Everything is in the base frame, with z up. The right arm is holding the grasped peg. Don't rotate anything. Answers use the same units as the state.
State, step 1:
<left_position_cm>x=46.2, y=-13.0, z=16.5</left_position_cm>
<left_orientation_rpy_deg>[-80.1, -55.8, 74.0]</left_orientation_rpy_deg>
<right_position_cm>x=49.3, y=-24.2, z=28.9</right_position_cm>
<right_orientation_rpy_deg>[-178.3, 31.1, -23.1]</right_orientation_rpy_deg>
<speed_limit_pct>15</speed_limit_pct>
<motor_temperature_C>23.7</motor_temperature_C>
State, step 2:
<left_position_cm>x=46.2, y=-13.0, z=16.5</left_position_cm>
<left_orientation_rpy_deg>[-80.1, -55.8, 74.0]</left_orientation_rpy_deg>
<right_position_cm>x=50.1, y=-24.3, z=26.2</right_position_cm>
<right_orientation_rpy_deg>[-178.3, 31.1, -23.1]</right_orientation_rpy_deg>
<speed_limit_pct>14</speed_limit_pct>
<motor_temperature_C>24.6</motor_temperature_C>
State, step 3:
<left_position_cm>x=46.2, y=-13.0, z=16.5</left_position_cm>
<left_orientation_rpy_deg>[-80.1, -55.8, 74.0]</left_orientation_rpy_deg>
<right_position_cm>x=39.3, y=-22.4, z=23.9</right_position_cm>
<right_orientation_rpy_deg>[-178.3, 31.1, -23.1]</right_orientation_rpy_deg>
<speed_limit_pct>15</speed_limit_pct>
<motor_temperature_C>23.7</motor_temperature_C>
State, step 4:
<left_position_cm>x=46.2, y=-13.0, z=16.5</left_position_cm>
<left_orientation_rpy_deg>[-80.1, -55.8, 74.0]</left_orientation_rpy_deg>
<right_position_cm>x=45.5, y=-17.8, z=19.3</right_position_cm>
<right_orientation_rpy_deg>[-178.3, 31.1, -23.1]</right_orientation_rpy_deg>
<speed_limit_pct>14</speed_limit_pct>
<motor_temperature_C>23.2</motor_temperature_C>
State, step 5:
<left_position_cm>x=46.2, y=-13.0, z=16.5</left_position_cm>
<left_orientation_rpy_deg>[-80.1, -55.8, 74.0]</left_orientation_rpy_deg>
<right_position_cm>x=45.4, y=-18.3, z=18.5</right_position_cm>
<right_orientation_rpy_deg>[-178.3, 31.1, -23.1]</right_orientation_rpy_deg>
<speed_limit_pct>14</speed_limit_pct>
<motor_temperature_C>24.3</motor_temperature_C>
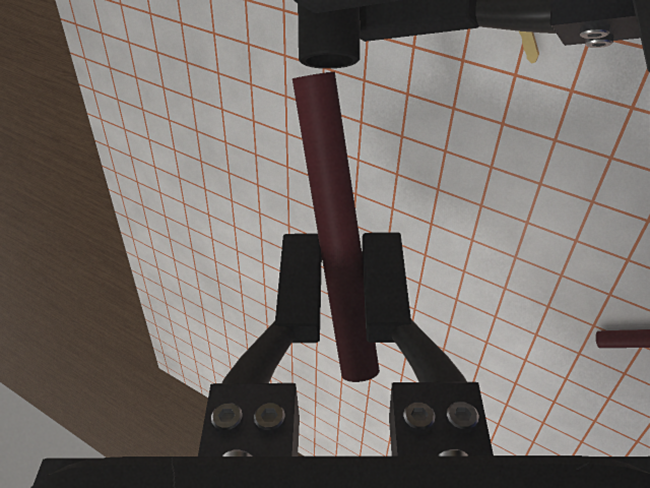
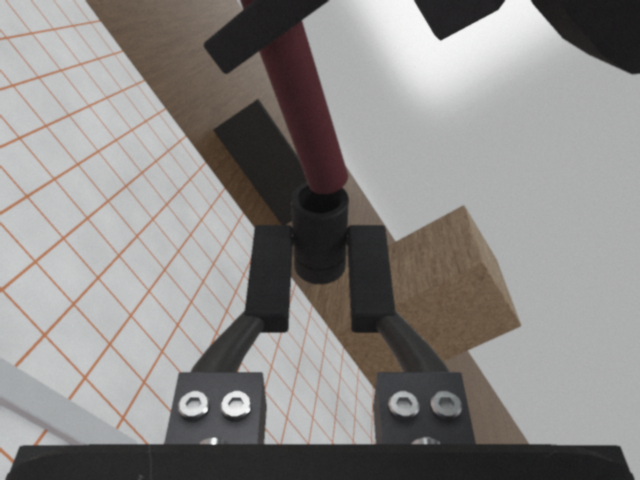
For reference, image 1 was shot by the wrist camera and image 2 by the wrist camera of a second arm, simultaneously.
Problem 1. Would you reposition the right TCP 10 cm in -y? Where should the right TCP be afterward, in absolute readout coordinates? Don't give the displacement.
x=45.4, y=-28.3, z=18.5

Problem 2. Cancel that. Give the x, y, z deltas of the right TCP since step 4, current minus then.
x=-0.1, y=-0.5, z=-0.8
